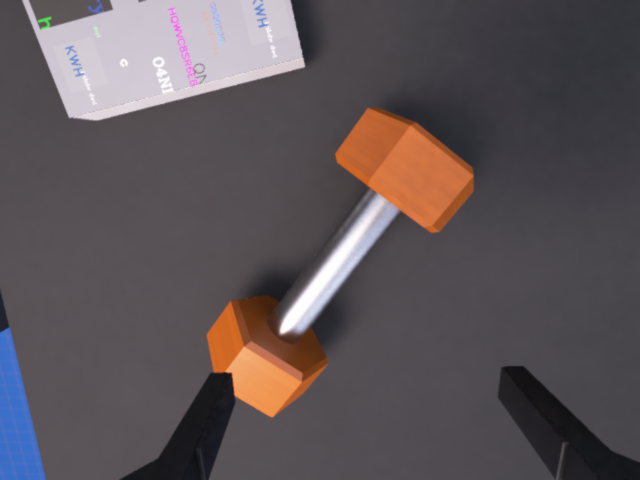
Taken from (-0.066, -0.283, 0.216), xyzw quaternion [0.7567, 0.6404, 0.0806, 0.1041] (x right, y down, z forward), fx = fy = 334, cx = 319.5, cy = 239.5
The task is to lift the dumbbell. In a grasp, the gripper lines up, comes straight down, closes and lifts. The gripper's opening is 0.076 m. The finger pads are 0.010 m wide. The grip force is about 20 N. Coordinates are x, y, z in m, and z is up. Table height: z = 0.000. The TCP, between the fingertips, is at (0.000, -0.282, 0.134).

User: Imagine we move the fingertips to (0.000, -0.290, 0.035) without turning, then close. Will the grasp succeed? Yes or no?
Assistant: No

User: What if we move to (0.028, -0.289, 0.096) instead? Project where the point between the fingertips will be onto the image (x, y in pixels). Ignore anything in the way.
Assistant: (345, 381)

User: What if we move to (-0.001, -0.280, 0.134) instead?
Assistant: (370, 378)
